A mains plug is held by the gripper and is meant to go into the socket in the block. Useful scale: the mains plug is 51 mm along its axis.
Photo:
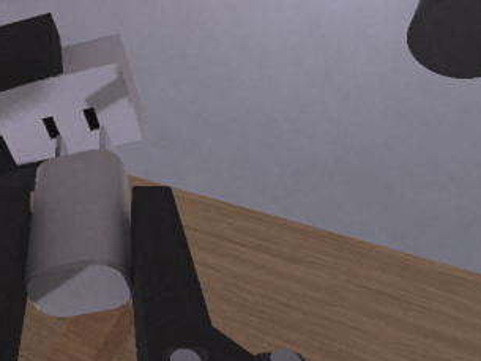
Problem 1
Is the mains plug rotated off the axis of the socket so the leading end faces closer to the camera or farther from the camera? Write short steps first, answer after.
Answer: If it were straight, the mains plug would be seen about 39° from end-on
It's seen about 41° from end-on
Its tail end leans 41 - 39 = 2° farther from the camera, so its leading end points closer to the camera
Answer: closer
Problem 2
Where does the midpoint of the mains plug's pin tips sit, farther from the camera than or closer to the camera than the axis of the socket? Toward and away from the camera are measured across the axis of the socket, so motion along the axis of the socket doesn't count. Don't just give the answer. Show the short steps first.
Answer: Leading end at (83, 137), socket at (71, 123)
Gap along the axis ≈ 8.8 mm
Pushed straight in, it lands at (85, 119)
Its miss has a component of 5.9 px closer to the camera
Scale that way ≈ 2.66 px/mm
Offset = 5.9 / 2.66 = 2.2 mm
Answer: closer
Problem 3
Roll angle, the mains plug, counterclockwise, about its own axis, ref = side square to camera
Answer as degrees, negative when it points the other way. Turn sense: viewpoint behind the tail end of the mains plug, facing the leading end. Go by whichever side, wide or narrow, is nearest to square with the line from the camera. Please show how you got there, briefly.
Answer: Across its leading end, its midline runs from (60, 143) to (107, 132)
Square to the camera, that would run from (58, 137) to (108, 138)
So it's rolled about 19° counterclockwise
Answer: 19
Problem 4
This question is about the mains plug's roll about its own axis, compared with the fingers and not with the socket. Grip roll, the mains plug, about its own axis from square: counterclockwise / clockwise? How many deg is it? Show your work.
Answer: Across its leading end, its midline runs from (60, 143) to (107, 132)
Square in the fingers, that would run from (58, 137) to (108, 138)
So it's rolled about 17° counterclockwise
Answer: counterclockwise, 17 degrees
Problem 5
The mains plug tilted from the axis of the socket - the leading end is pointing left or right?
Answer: left
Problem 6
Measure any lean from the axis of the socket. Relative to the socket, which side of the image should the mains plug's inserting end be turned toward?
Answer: Right
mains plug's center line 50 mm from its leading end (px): (79, 286)
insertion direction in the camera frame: [0.03, -0.62, 0.79]
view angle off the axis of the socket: 38 degrees
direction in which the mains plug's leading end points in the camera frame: [0.00, -0.64, 0.77]
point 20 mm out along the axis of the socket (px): (66, 168)
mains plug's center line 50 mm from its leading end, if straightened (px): (71, 282)
